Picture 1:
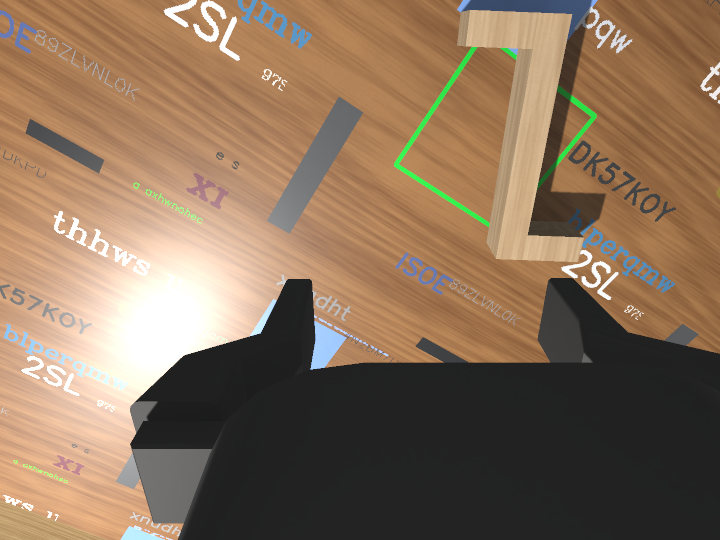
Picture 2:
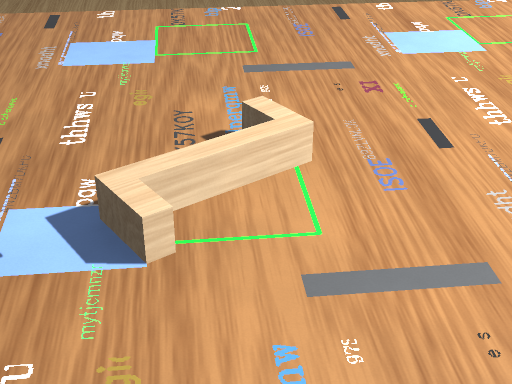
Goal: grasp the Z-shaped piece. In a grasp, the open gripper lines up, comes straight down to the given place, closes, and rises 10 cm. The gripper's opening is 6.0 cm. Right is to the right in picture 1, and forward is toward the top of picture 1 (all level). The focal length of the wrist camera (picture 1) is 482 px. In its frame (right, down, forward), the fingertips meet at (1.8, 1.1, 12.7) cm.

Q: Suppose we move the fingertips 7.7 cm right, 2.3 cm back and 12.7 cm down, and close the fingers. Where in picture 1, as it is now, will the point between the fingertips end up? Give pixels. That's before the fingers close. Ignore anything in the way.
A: (546, 224)

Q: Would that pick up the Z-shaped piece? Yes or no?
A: Yes

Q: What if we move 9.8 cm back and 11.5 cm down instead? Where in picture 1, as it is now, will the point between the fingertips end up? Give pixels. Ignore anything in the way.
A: (393, 355)

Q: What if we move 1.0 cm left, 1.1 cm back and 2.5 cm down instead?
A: (386, 300)

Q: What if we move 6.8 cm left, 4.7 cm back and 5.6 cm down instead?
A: (240, 338)

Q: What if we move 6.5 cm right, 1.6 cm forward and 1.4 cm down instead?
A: (662, 235)

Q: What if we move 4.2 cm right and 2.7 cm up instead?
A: (640, 378)

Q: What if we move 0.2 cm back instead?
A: (427, 317)

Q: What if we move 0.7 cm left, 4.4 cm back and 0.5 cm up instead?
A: (395, 448)

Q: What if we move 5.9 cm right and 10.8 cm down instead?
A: (528, 192)
